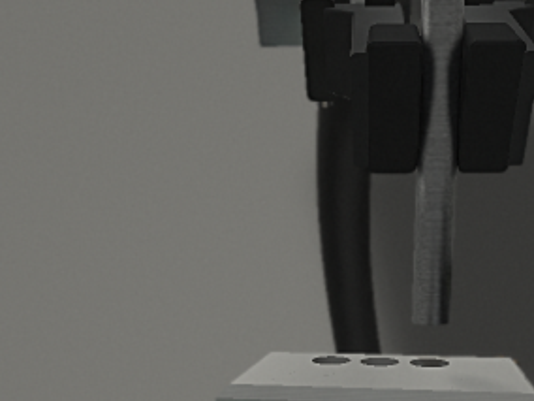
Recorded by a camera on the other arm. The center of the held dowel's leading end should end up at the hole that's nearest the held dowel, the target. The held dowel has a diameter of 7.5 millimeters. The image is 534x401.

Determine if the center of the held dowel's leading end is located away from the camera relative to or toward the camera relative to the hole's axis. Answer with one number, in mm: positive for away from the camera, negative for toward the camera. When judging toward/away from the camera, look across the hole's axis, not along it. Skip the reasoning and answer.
0.0
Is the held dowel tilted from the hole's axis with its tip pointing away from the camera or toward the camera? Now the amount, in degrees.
0°
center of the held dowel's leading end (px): (430, 322)
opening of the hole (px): (429, 362)
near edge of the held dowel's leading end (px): (430, 325)
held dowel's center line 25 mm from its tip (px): (435, 189)
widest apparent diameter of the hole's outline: 40 px
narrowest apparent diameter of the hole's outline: 9 px
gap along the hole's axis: 8.2 mm
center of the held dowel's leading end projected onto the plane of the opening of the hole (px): (429, 362)
